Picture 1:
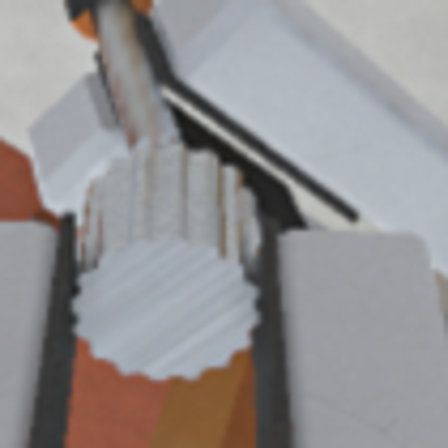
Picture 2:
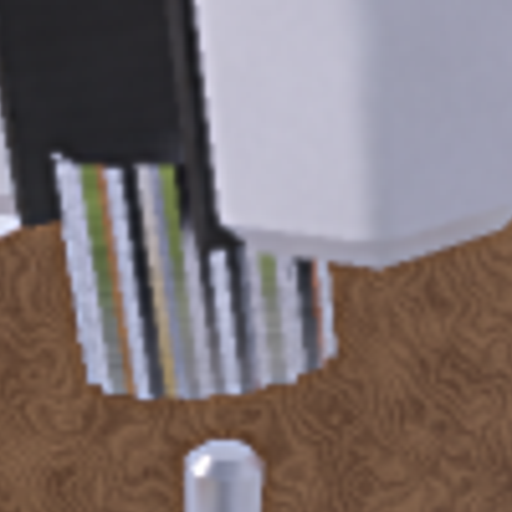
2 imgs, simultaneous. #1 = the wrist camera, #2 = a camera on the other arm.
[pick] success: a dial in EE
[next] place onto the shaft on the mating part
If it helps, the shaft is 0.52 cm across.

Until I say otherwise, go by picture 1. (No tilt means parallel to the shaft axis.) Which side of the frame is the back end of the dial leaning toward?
Left
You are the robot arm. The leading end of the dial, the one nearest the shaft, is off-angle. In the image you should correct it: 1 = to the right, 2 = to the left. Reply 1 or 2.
2
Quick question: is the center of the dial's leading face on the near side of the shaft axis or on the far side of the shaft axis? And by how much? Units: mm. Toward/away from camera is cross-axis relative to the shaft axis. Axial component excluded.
far side, 1 mm
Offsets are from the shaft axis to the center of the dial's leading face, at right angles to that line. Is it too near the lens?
No
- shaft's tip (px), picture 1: [158, 161]
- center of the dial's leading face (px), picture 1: [169, 214]
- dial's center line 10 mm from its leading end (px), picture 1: [167, 284]
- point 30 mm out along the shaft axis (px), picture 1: [224, 370]
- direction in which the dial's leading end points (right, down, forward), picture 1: [-0.06, -0.58, 0.82]
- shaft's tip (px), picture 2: [225, 450]
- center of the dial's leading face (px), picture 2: [211, 360]
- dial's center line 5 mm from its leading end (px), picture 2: [202, 283]
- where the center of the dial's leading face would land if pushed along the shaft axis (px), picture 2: [207, 455]
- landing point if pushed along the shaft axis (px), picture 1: [156, 174]
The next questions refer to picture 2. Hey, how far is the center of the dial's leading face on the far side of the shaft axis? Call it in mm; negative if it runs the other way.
-1
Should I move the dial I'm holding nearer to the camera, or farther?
I should move it farther.
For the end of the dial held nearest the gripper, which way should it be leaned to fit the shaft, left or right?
right
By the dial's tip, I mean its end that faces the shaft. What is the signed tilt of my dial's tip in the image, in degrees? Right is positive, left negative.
8.8°
